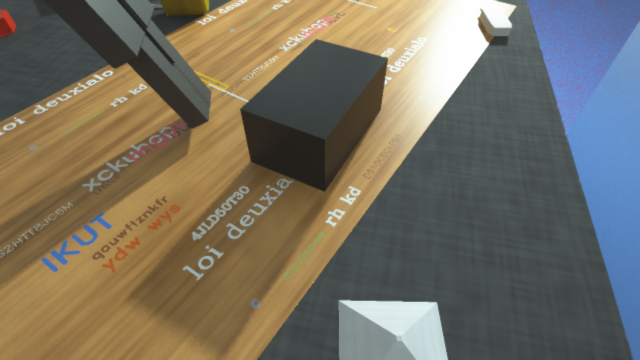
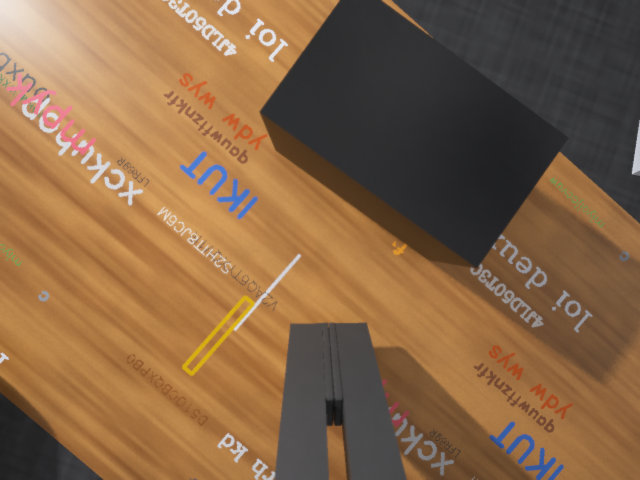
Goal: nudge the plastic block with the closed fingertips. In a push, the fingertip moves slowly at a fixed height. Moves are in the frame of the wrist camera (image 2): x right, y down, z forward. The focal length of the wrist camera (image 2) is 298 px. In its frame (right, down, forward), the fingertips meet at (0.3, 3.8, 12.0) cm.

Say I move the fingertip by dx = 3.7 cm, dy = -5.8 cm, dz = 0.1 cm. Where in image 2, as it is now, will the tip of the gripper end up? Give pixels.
(420, 191)

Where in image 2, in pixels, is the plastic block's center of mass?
(397, 145)

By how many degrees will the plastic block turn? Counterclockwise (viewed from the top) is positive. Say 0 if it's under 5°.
30

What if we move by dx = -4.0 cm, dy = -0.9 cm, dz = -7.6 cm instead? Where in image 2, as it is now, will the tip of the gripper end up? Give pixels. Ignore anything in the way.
(73, 435)

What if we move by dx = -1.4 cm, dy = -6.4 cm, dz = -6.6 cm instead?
(261, 93)
